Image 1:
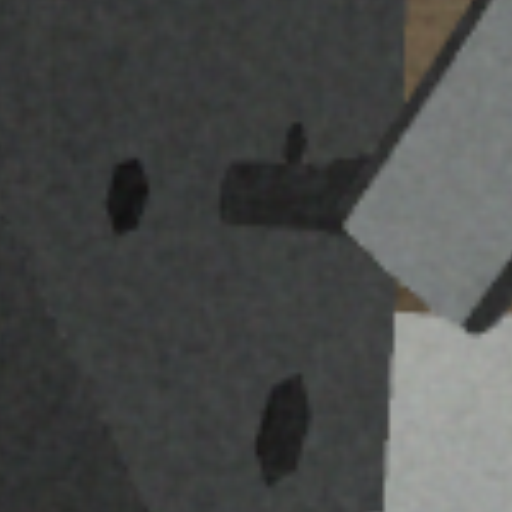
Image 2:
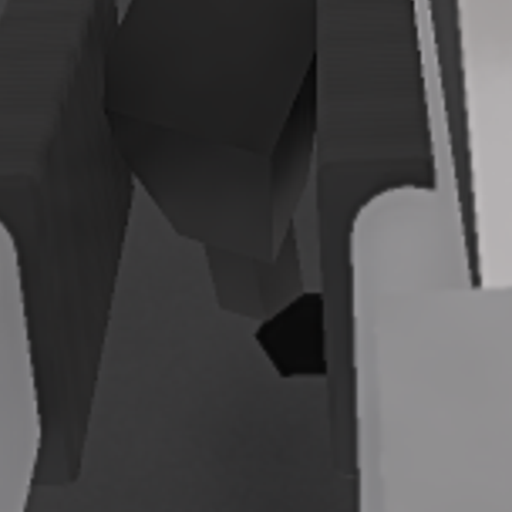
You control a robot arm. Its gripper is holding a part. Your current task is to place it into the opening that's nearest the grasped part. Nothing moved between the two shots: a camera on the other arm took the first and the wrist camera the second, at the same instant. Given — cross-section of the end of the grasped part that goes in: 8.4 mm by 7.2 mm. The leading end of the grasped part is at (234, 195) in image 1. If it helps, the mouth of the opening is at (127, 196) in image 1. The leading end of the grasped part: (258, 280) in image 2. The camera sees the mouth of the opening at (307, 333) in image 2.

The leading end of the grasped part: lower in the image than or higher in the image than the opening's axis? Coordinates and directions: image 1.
higher

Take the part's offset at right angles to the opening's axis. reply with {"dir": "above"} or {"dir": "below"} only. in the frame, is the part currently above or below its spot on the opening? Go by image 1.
{"dir": "above"}

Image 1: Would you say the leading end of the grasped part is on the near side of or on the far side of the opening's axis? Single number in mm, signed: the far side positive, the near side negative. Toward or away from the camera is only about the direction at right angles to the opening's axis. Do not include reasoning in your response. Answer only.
+3.3

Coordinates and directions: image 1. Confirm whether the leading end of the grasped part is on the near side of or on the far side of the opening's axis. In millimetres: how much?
3.3 mm to the far side

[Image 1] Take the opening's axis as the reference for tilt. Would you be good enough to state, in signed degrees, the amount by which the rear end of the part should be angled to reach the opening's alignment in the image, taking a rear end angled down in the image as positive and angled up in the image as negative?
+3°

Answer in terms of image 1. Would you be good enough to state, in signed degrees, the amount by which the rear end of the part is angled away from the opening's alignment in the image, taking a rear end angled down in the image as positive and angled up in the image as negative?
-3°

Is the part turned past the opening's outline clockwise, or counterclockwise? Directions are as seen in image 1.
clockwise

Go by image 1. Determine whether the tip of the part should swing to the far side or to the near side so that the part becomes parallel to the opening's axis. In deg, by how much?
1° to the far side

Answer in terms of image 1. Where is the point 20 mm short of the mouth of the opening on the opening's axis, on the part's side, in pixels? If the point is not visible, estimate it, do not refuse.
(279, 216)

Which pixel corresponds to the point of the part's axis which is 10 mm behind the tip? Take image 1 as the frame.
(312, 200)

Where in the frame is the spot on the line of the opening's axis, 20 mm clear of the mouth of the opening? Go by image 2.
(296, 223)

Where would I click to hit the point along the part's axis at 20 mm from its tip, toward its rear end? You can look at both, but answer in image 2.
(235, 167)

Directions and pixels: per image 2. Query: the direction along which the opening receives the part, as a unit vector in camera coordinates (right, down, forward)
[0.03, 0.57, 0.82]

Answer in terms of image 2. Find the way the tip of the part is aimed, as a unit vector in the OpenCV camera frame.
[0.05, 0.53, 0.84]

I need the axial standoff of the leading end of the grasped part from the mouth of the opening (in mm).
12.2

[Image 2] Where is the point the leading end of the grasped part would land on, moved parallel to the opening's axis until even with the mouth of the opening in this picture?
(267, 344)

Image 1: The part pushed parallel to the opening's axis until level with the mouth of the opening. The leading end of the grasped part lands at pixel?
(144, 183)
